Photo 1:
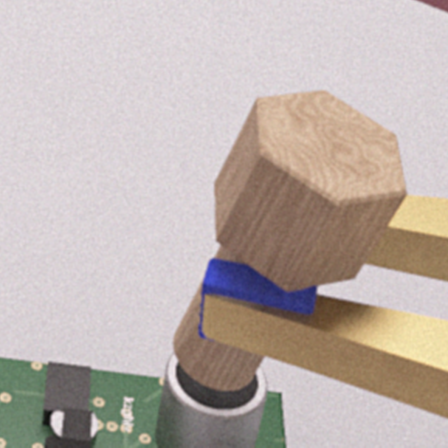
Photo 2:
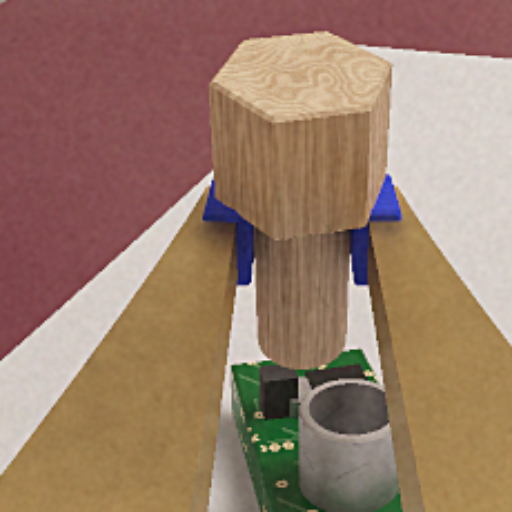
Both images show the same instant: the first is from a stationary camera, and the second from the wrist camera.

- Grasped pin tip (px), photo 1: [214, 353]
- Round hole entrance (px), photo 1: [216, 376]
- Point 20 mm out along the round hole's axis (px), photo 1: [234, 289]
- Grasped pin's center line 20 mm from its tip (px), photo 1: [260, 270]
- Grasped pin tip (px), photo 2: [302, 337]
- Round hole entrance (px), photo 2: [352, 408]
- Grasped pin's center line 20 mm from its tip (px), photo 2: [302, 237]
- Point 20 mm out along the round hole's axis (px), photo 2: [355, 302]
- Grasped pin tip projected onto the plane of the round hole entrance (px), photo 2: [301, 405]
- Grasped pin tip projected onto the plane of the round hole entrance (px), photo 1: [202, 411]
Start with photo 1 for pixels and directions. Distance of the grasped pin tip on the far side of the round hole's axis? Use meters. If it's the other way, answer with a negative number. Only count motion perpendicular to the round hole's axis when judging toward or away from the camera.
-0.008
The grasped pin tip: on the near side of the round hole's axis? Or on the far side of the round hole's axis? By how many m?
0.008 m to the near side
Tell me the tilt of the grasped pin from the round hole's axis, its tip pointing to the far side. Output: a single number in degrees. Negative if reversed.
1
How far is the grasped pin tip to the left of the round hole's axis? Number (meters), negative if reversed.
0.001
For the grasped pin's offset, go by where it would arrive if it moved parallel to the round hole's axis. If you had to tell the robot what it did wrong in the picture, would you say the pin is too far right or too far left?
I'd say it's too far left.
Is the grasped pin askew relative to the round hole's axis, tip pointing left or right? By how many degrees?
12° left
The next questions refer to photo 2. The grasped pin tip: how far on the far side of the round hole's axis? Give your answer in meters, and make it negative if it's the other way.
0.000
